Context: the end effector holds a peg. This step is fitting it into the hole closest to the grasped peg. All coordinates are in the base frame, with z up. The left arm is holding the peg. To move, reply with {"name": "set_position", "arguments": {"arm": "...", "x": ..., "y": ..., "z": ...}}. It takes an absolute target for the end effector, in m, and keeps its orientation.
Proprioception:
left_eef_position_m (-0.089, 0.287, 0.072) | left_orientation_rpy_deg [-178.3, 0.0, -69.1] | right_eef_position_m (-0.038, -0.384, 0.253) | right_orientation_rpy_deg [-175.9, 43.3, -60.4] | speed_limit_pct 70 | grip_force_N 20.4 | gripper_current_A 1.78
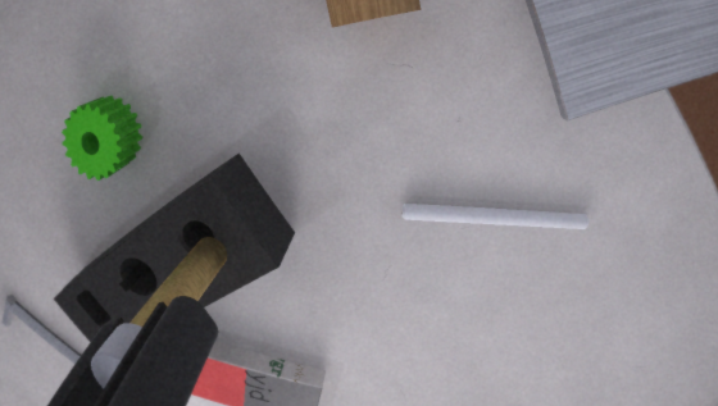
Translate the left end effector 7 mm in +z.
{"name": "set_position", "arguments": {"arm": "left", "x": -0.089, "y": 0.287, "z": 0.079}}
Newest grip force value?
20.4 N
